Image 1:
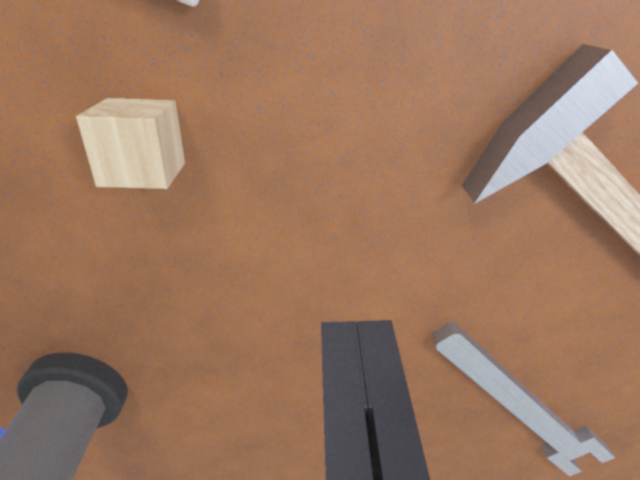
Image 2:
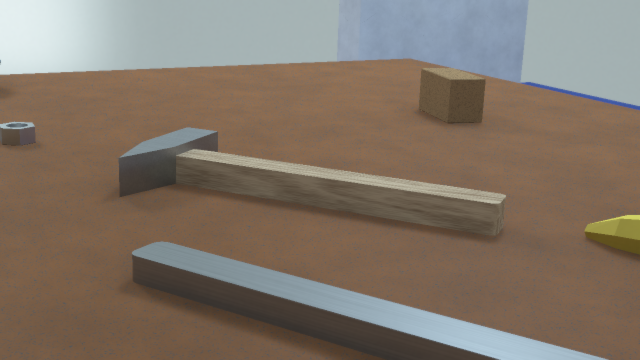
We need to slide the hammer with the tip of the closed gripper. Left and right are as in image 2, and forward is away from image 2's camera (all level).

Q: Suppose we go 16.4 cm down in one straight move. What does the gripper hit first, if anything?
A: Nothing
